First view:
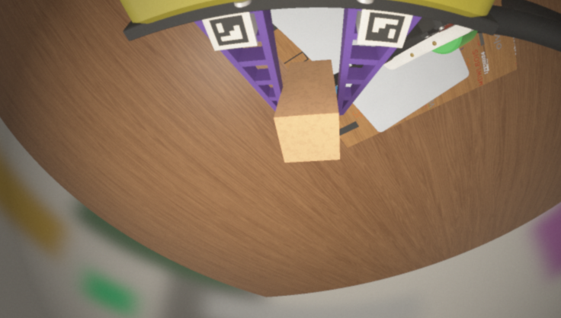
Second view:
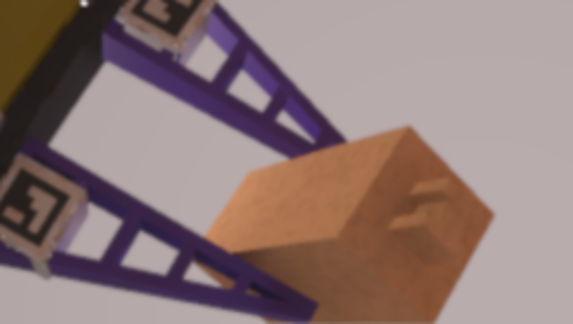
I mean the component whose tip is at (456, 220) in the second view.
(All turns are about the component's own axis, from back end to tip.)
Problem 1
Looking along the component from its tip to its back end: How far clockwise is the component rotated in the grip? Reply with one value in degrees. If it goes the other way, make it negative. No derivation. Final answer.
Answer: 4

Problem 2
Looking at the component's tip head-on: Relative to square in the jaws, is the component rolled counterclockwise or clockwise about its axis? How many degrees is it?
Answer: 4° clockwise

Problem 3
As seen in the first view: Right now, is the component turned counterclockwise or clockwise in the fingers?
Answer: Counterclockwise
